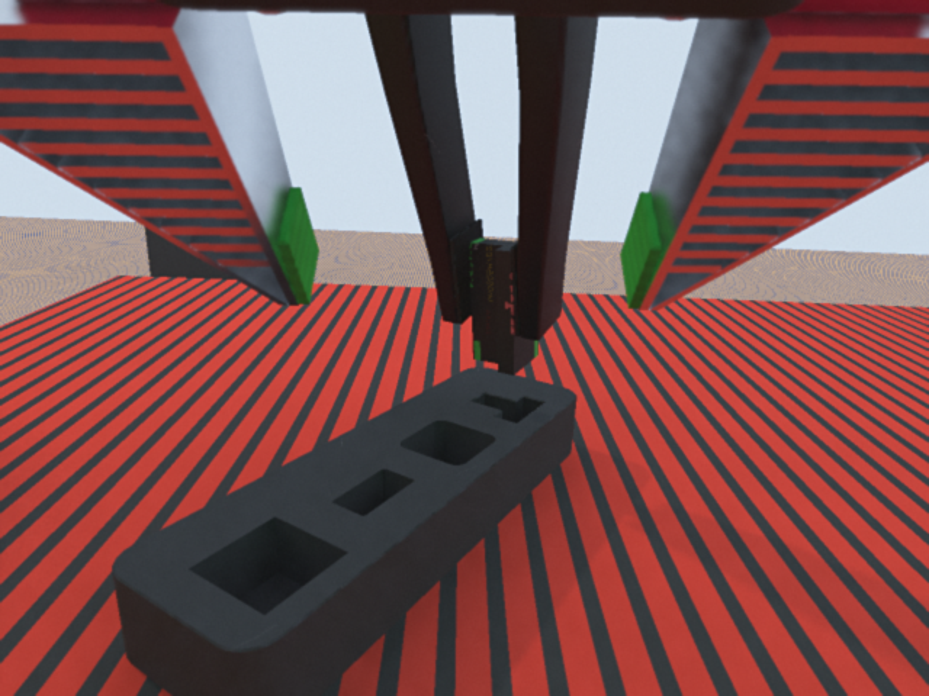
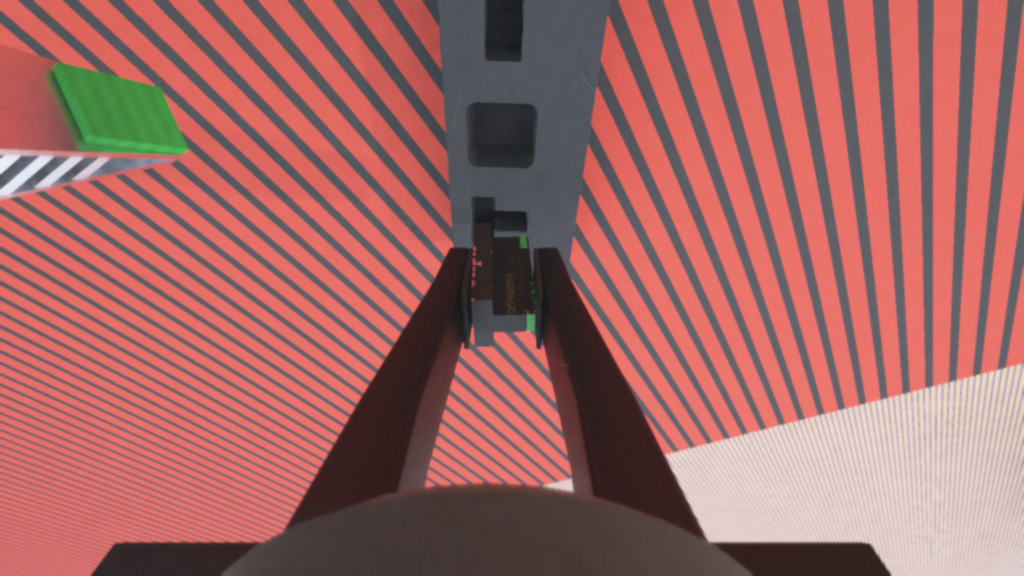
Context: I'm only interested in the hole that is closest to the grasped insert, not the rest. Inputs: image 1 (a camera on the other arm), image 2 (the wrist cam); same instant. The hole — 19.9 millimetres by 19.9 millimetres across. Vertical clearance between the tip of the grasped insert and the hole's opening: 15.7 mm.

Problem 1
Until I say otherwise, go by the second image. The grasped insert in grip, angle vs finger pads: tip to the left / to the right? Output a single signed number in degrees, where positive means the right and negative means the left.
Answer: -2
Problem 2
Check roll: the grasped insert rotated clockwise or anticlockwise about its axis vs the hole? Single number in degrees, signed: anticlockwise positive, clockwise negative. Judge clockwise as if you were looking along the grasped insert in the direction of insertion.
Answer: 2
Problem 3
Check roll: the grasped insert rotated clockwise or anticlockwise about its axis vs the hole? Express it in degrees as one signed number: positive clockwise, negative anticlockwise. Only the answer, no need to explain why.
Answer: -2
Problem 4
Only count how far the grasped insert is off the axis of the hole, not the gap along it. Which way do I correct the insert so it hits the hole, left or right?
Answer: left
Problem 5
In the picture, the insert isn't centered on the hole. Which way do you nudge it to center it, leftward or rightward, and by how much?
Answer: Leftward, 0.9 mm
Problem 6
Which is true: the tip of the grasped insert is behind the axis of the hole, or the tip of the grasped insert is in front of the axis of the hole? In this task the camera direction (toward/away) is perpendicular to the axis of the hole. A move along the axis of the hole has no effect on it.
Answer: In front
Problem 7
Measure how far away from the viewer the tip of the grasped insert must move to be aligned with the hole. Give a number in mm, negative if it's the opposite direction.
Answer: 1.9
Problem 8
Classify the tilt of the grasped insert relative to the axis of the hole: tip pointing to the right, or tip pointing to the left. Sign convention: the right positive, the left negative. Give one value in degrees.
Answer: -2
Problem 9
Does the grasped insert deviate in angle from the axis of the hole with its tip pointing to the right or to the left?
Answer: Left
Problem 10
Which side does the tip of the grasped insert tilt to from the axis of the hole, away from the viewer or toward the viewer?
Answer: Away
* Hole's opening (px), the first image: (504, 404)
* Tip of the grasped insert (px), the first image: (501, 360)
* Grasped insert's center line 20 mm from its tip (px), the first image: (500, 300)
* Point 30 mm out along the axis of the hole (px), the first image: (509, 316)
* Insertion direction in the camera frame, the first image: [-0.04, 0.95, 0.32]
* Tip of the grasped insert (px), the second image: (501, 245)
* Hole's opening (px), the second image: (499, 221)
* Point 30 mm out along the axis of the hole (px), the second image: (497, 278)
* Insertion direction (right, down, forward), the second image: [0.00, -0.69, 0.72]
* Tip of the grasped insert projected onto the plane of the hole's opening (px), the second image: (502, 217)
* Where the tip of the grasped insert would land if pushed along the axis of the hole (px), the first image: (498, 405)
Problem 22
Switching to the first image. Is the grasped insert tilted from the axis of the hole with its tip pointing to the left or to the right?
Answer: Right
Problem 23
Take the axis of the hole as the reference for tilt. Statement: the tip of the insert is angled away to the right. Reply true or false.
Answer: true
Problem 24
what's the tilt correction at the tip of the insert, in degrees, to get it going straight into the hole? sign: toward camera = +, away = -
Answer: +3°
